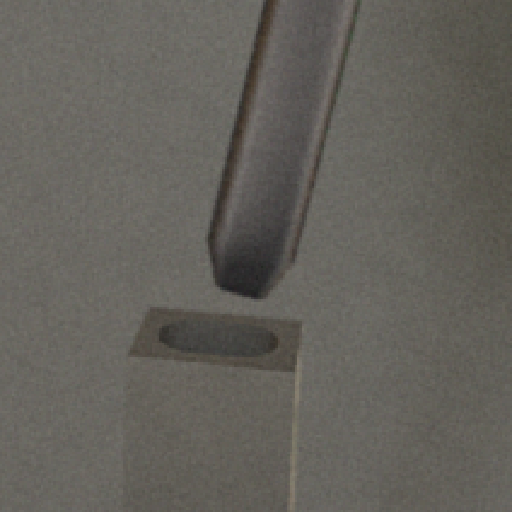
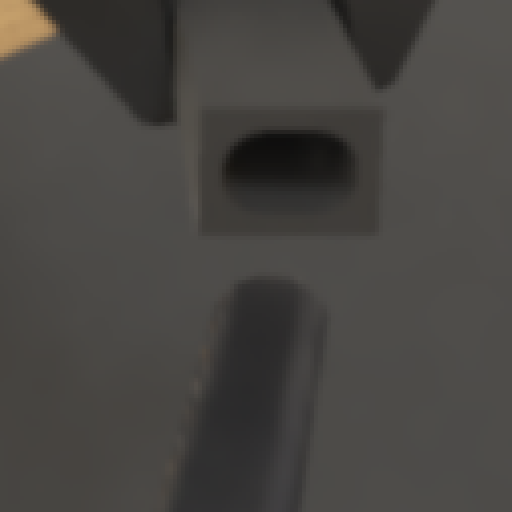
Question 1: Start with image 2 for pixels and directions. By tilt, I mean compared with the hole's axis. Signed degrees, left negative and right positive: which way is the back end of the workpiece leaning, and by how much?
-11°

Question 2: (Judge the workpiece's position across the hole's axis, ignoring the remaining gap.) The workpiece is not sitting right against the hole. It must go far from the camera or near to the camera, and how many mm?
Near to the camera, by 8.7 mm.

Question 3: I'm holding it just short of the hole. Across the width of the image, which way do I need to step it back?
To the right.
